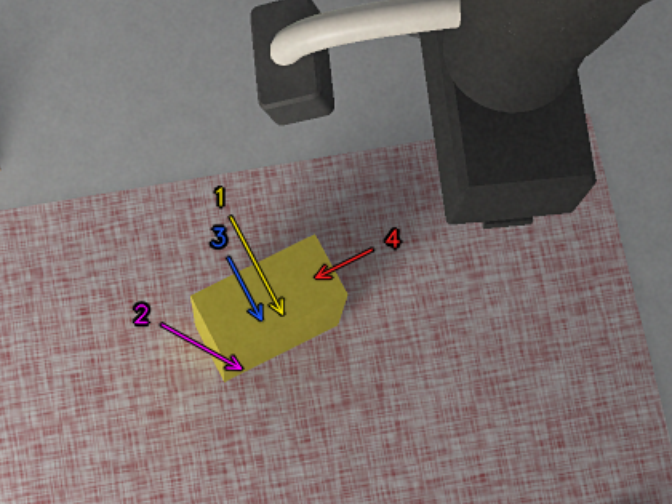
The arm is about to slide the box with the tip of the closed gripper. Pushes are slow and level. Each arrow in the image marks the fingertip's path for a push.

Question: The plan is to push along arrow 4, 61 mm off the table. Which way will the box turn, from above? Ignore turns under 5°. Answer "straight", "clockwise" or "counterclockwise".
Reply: straight

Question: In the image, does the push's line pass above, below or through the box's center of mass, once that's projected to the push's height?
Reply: Through it

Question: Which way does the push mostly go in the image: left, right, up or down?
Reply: left
